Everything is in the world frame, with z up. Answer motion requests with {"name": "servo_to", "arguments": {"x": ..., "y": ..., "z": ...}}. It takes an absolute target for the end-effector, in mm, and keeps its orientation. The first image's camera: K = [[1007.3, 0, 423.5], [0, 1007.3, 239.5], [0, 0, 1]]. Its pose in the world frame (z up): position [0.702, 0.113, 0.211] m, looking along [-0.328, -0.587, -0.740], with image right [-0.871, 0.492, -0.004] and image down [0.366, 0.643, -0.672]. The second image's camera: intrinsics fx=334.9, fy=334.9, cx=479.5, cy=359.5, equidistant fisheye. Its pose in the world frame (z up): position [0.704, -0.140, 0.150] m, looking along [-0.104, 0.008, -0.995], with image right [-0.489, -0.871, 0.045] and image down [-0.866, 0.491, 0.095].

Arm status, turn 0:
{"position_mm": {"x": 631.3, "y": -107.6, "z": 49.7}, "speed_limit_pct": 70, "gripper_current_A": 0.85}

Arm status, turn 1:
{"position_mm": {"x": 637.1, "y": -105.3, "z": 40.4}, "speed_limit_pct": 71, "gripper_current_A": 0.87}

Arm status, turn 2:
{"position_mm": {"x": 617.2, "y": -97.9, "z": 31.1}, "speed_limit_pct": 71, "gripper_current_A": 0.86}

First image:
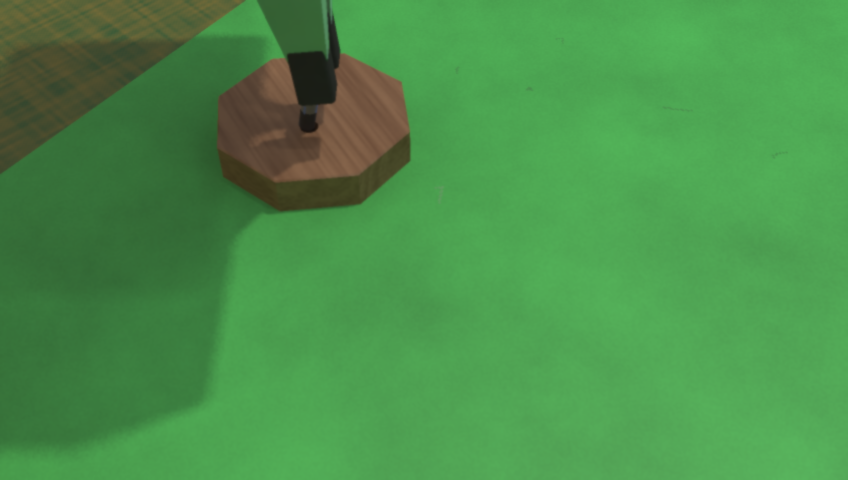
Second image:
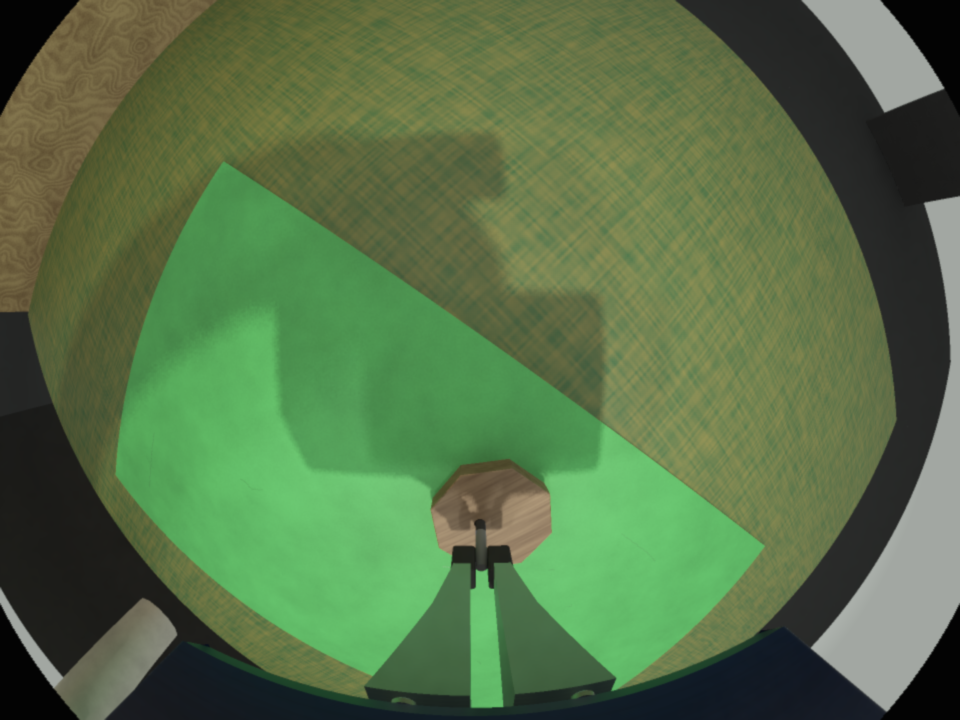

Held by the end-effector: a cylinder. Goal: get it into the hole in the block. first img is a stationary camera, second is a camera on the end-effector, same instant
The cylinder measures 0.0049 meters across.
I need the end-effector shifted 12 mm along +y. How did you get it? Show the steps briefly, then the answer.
Now at {"x": 617.2, "y": -97.9, "z": 31.1}
Move by {"x": 0.0, "y": 12.0, "z": 0.0}
x: 617.2 + 0.0 = 617.2
y: -97.9 + 12.0 = -85.9
z: 31.1 + 0.0 = 31.1
So: {"name": "servo_to", "arguments": {"x": 617.2, "y": -85.9, "z": 31.1}}
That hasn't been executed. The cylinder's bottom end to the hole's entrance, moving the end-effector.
{"name": "servo_to", "arguments": {"x": 616.7, "y": -97.3, "z": 30.5}}
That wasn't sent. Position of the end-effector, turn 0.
{"x": 631.3, "y": -107.6, "z": 49.7}
